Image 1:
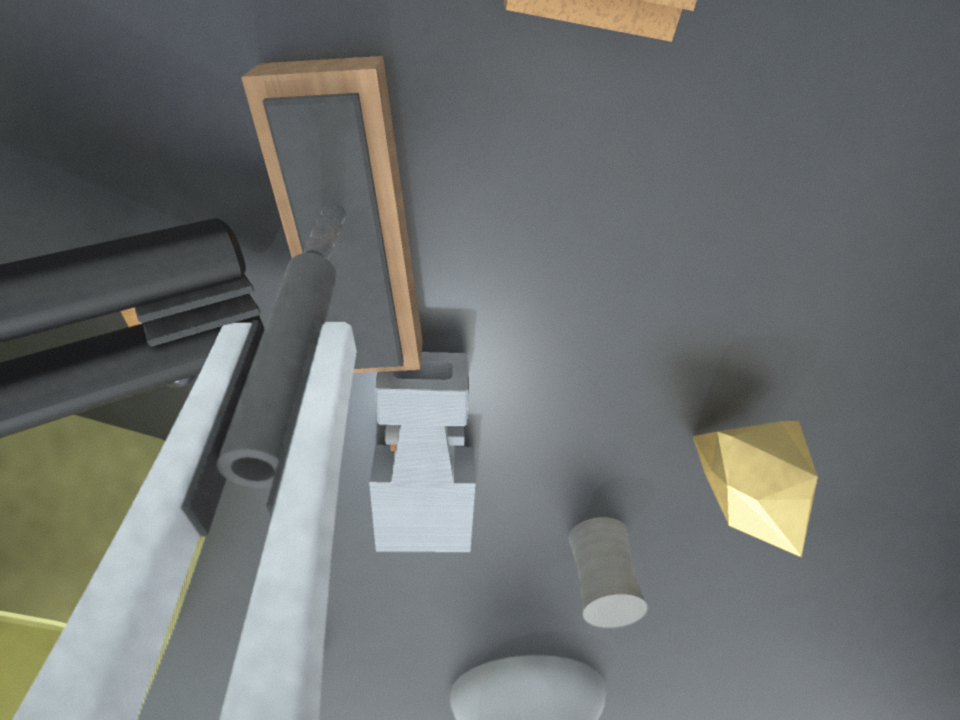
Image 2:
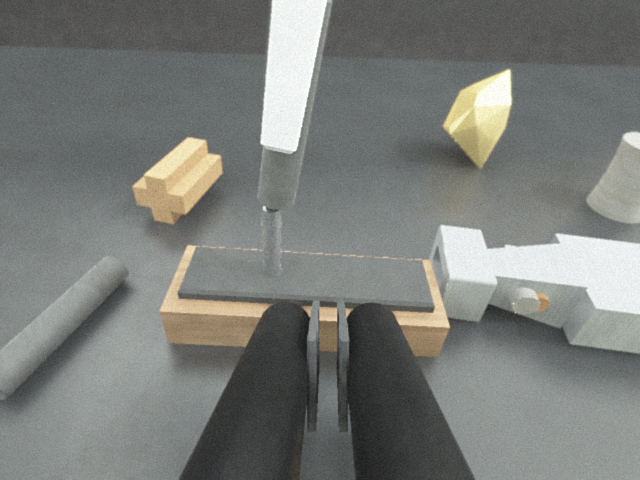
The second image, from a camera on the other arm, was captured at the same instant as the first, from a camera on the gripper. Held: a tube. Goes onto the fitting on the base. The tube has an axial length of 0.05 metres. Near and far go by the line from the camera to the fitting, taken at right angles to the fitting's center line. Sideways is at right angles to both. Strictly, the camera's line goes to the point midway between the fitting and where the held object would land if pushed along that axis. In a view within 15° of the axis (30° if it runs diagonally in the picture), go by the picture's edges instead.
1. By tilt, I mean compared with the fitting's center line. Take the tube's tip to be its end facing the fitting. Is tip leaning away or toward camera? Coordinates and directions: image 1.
toward
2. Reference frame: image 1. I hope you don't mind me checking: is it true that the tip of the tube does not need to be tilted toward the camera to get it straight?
Yes
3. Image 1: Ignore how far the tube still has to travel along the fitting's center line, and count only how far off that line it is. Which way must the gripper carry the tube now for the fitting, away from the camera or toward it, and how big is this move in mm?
Toward the camera, 1.2 mm.
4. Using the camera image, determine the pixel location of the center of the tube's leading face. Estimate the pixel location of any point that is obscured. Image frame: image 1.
(312, 272)
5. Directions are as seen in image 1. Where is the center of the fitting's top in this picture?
(314, 259)
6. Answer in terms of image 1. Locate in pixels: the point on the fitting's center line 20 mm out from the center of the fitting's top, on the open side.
(292, 310)
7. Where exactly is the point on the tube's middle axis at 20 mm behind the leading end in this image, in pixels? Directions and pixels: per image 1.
(293, 336)
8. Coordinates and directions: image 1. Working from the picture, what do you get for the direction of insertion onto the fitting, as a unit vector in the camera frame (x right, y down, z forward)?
[-0.03, -0.61, 0.79]
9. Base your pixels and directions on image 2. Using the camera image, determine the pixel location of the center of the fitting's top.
(271, 208)
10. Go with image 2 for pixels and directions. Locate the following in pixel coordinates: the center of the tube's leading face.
(276, 199)
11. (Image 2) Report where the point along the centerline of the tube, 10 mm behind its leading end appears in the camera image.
(280, 168)
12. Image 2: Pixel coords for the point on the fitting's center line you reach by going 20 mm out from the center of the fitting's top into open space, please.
(270, 141)
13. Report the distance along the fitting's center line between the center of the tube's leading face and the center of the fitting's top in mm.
3.0 mm
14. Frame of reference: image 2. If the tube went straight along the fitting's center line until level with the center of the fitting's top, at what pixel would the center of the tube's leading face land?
(276, 208)
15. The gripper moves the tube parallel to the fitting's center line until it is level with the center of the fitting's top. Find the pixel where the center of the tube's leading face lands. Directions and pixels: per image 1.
(315, 265)
